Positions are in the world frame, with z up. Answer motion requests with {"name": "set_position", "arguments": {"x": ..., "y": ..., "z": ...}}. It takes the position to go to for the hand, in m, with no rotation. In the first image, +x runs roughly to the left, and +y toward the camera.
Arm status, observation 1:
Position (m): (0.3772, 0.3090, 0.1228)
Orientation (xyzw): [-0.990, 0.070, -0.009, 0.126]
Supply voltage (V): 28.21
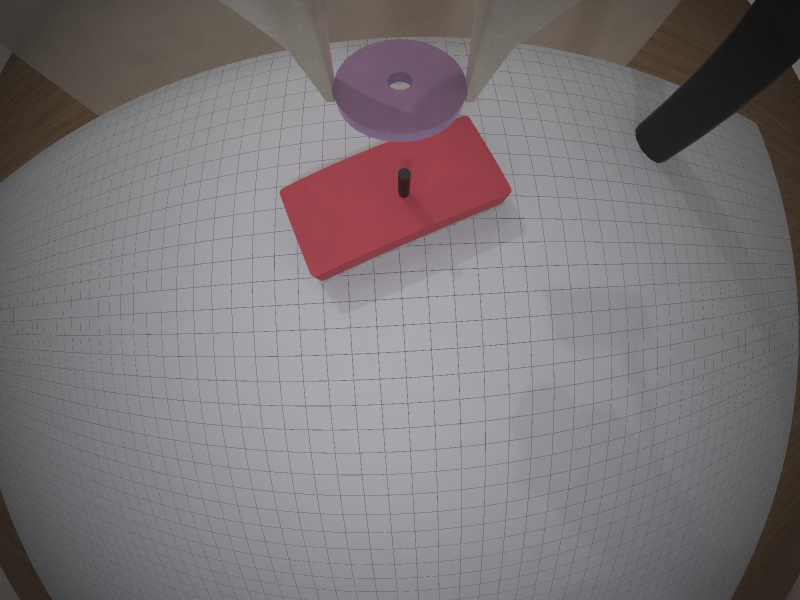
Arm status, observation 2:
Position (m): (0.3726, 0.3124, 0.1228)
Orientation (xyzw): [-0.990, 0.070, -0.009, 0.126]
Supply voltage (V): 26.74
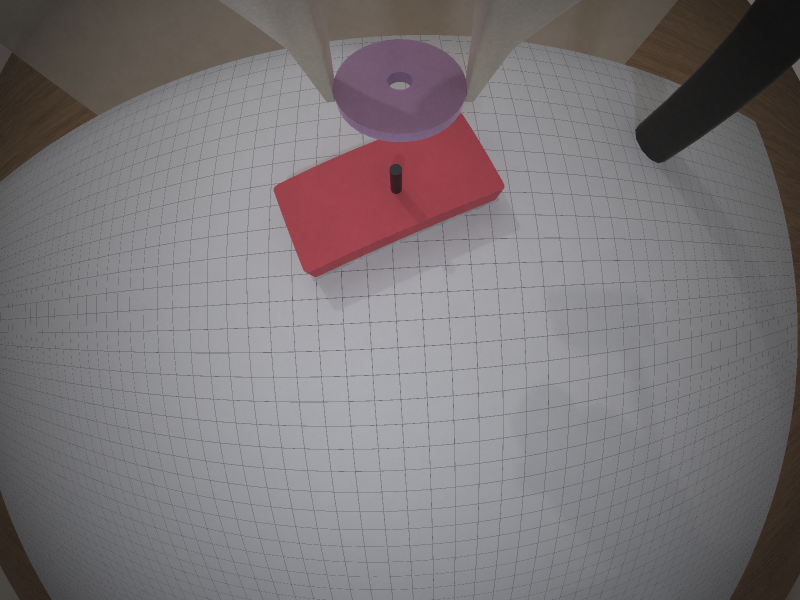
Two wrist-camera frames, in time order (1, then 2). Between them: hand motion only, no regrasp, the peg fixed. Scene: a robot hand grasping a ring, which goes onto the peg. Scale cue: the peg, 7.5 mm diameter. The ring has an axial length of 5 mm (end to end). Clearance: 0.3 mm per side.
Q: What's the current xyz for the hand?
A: (0.3726, 0.3124, 0.1228)
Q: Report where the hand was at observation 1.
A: (0.3772, 0.3090, 0.1228)
